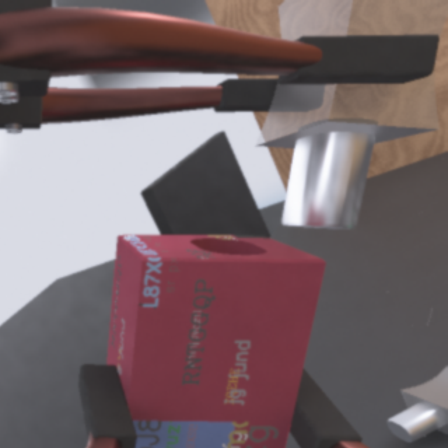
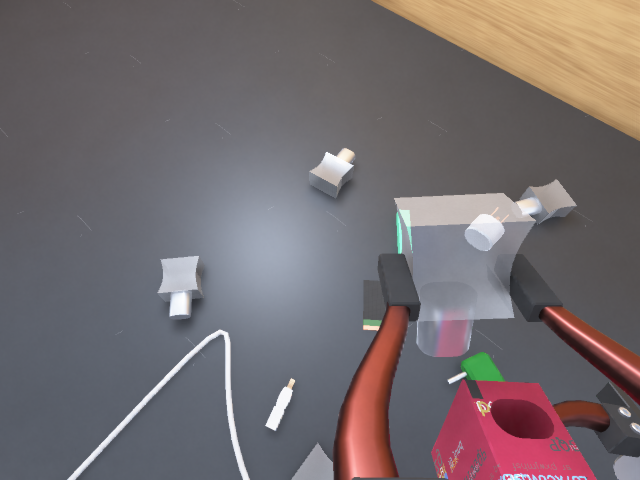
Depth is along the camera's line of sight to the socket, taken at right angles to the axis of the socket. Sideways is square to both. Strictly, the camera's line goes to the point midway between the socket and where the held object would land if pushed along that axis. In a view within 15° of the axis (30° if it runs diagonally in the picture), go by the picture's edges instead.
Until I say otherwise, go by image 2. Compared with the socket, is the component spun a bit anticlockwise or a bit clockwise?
clockwise
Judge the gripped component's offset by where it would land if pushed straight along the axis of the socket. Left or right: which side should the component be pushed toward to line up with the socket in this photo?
right
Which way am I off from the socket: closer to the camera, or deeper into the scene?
Deeper into the scene.
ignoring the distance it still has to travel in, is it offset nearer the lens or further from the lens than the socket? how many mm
further from the lens, 12.3 mm
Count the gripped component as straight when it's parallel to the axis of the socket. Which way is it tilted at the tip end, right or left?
right
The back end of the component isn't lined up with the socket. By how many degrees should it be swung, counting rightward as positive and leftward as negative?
+9.0°
